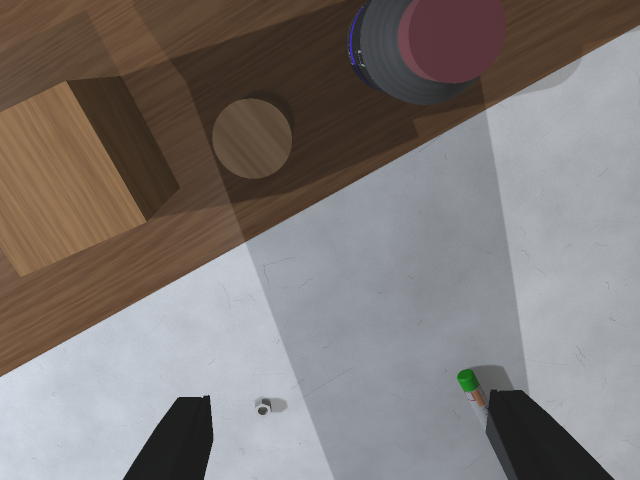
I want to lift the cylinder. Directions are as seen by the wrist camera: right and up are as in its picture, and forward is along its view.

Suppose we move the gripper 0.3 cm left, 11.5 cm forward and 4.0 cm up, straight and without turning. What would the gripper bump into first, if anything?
Nothing

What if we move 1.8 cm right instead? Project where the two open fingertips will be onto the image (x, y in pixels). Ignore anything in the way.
[284, 416] and [558, 410]

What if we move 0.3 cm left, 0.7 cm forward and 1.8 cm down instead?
[205, 474] and [466, 468]
